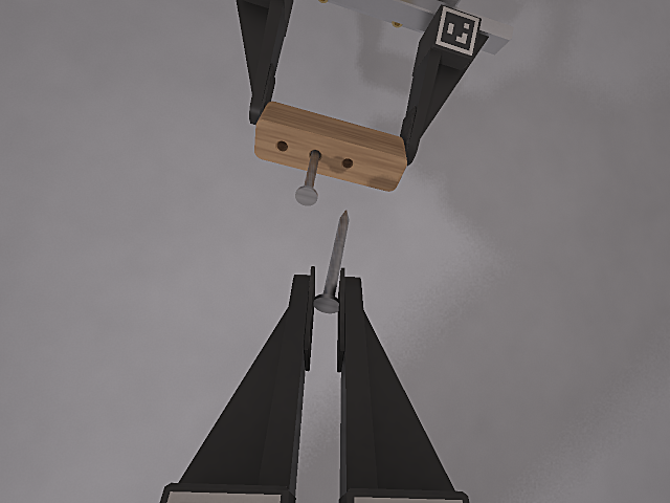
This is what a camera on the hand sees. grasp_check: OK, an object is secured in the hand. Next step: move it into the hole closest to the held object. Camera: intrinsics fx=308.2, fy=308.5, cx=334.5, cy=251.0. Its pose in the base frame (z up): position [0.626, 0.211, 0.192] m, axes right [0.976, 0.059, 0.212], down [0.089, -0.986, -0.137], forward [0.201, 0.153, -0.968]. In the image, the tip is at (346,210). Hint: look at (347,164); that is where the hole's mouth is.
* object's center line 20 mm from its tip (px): (337,254)
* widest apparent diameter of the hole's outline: 11 px
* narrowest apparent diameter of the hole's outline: 10 px
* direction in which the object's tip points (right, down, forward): [0.15, -0.72, 0.68]
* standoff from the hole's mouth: 21.6 mm
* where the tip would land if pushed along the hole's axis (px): (348,173)
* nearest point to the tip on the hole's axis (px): (344,200)

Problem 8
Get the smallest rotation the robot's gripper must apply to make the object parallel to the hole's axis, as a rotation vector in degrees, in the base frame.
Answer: [-1, 3, 4]

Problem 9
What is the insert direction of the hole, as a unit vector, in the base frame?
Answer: [0.14, 0.83, -0.55]

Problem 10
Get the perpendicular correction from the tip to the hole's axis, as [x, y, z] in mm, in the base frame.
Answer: [-1.3, 2.2, 3.0]

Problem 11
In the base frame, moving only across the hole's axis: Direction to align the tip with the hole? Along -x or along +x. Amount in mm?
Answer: 1.3 mm -x

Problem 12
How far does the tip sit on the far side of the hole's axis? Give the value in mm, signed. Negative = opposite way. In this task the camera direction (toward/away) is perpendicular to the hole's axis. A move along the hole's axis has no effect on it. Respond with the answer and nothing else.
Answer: +4.0

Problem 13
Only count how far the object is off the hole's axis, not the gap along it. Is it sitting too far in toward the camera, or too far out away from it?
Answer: Too far out away from it

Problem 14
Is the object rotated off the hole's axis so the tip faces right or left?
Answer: right

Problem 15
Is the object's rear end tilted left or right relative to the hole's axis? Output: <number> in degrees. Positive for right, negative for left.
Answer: -5
